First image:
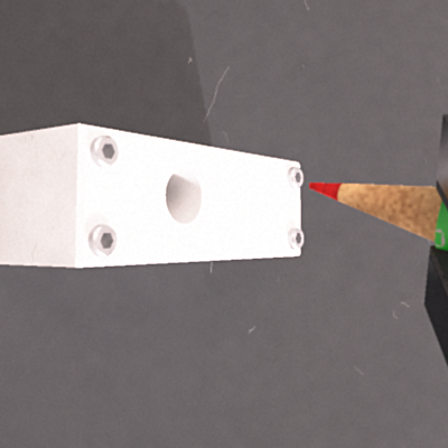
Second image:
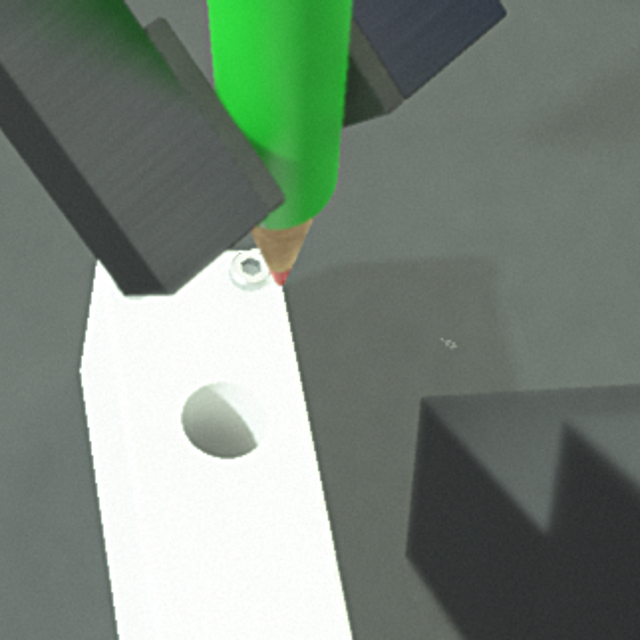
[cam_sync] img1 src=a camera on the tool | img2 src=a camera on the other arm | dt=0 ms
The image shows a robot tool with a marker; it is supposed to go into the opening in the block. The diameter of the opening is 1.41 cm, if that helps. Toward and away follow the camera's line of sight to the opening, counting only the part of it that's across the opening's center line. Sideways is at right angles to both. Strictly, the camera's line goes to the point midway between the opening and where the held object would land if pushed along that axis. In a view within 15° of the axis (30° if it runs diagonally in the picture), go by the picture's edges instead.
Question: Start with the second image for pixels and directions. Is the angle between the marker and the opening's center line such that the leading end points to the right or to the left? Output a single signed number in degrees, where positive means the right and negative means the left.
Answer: +8
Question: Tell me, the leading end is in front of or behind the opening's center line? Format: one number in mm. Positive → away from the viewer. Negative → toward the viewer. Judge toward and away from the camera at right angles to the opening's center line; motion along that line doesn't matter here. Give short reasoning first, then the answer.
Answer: The second image: leading end at (279, 281), opening at (224, 420)
The first image: leading end at (310, 185), opening at (184, 196)
Let g be the gap along the axis, d the offset away from the second image's camera, and s the offset to the right in the second image
s ≈ 0.8 mm
In the second image it looks 19.8 mm out along the axis: 0.52 g + 0.85 d = 19.8
In the first image it looks 27.4 mm out along the axis: 0.75 g - 0.57 d + 0.34 s = 27.4
Solving: g = 36.8 mm, d = 0.8 mm
Answer: +0.8
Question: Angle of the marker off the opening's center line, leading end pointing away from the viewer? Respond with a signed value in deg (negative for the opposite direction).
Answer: +14
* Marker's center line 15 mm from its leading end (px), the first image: (375, 200)
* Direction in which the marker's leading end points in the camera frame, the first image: [-0.88, -0.20, 0.44]
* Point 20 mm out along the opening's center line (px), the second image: (248, 352)
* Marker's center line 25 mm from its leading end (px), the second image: (279, 193)
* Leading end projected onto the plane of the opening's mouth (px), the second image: (230, 417)
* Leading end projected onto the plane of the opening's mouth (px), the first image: (183, 192)
